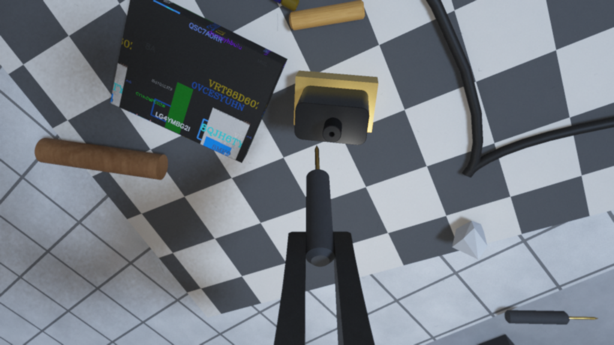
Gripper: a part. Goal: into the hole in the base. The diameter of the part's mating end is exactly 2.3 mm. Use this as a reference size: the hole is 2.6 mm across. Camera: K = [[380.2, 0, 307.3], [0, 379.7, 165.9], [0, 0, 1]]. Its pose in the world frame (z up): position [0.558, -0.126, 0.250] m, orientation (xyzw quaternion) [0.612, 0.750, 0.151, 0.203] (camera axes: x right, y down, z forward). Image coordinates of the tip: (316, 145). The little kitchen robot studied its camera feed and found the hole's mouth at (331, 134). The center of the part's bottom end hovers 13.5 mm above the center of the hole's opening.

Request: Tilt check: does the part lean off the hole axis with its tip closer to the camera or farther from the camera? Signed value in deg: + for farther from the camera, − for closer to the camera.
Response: -9.9
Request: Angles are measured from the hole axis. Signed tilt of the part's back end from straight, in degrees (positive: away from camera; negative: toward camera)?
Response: +9.9°
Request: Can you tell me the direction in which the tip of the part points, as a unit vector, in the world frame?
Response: [-0.17, -0.15, -0.97]
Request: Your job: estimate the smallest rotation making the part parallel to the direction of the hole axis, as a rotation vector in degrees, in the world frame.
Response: [9, -10, 0]
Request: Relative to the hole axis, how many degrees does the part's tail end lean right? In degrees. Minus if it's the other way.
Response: 8.3
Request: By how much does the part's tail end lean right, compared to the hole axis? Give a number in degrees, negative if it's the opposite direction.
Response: 8.3
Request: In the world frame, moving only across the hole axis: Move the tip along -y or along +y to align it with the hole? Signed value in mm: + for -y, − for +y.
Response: -6.7
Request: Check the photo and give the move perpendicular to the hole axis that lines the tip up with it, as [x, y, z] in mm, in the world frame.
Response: [-1.8, 6.7, 0.0]
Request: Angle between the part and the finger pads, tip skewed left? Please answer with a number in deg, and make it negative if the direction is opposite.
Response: 0.0
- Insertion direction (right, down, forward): [0.12, -0.48, 0.87]
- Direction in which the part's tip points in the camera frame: [0.00, -0.64, 0.77]
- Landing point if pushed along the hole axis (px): (319, 134)
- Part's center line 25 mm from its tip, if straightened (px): (311, 168)
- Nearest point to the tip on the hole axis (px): (330, 144)
